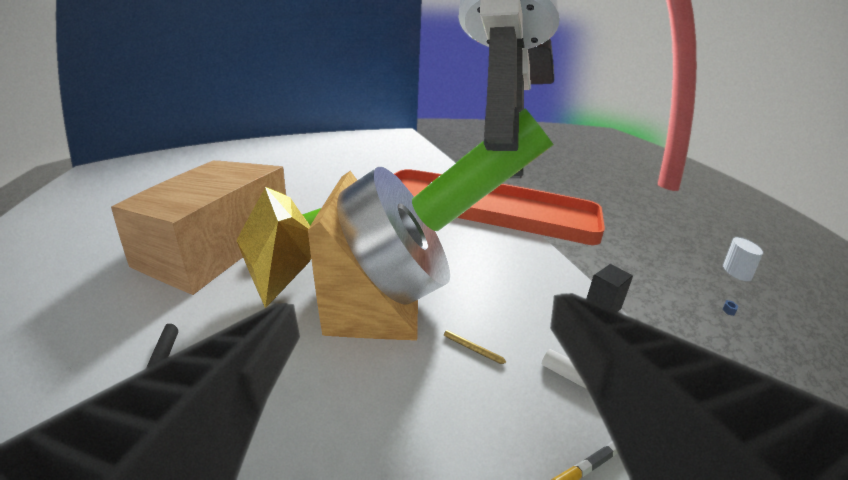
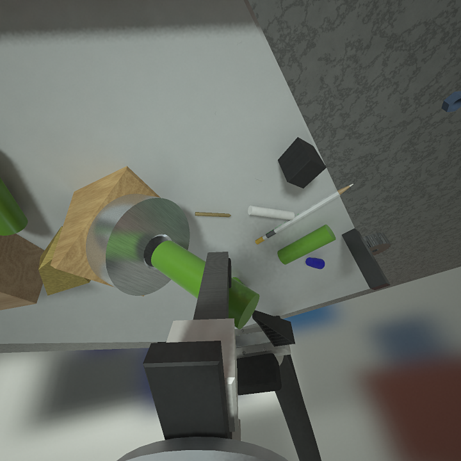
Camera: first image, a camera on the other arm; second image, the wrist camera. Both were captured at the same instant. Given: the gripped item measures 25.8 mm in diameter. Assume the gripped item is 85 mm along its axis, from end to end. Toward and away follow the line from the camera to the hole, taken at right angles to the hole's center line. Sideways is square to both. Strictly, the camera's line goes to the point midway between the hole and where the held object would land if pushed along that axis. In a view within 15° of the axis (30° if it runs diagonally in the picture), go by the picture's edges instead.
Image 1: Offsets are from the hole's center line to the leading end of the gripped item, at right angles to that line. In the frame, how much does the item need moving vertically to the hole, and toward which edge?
2 mm, toward the bottom edge

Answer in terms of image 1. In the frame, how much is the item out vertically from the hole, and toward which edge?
2 mm, toward the top edge

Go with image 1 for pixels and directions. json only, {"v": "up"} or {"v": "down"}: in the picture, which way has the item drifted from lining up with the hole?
{"v": "up"}

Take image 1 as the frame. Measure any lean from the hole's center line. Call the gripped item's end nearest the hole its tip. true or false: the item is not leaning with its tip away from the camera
false

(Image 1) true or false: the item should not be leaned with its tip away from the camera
true

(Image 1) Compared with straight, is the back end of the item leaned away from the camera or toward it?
Toward the camera

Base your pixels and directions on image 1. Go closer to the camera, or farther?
Closer.

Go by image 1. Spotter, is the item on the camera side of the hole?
No

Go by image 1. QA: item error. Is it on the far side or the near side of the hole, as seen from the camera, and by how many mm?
Far side, 3 mm

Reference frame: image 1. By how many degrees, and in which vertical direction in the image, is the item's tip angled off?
7° down

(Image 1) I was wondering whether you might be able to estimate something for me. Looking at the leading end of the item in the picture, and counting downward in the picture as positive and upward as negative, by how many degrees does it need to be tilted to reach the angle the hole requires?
-7°

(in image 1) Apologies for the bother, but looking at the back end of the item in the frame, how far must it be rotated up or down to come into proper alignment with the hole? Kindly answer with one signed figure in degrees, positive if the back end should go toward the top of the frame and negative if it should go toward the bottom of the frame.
-7°
